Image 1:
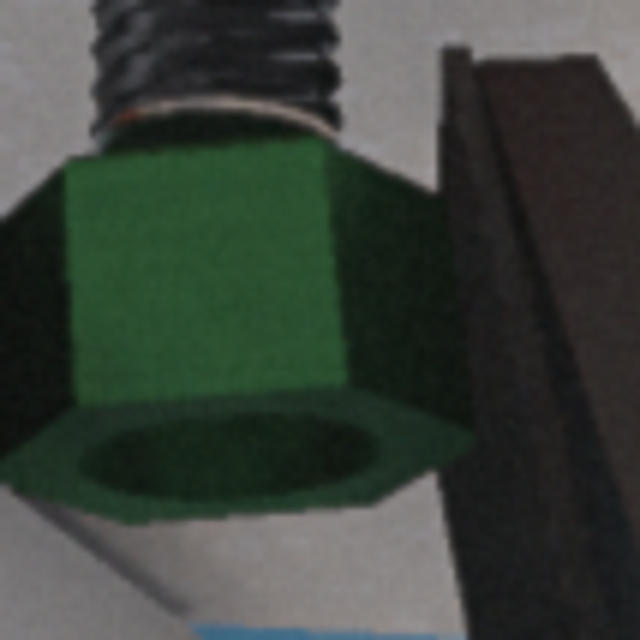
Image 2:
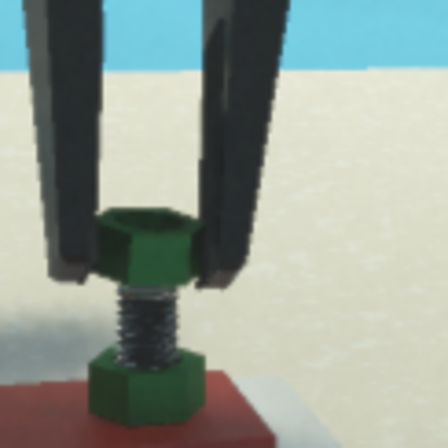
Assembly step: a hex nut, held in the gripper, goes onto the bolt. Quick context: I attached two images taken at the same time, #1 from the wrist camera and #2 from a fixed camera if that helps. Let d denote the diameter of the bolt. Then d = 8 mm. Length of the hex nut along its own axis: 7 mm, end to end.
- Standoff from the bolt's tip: 2 mm
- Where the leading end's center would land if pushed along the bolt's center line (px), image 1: [210, 159]
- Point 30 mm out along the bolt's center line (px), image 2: [148, 50]
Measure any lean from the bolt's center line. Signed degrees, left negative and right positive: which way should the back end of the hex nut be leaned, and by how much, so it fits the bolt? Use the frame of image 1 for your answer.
-4°
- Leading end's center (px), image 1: [211, 214]
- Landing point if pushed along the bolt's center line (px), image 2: [145, 286]
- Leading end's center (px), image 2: [145, 273]
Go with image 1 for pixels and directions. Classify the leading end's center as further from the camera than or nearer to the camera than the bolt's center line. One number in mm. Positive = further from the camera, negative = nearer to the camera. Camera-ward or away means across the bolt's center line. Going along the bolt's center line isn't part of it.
0
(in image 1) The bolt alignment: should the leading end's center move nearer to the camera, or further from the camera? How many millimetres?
0 mm
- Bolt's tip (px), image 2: [147, 286]
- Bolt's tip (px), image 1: [217, 162]
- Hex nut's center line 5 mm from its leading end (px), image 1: [226, 392]
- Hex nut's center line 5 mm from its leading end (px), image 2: [148, 234]
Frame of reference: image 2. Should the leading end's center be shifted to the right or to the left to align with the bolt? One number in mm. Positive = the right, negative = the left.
0
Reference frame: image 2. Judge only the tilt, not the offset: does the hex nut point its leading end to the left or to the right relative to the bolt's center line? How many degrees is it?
4° left
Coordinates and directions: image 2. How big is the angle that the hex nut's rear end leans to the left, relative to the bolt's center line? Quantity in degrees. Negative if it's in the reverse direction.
-4
